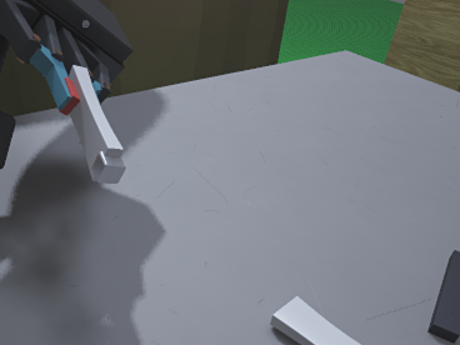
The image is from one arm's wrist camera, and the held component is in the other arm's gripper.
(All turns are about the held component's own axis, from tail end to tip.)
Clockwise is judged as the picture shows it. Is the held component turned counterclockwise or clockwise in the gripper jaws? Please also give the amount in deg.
counterclockwise, 20°
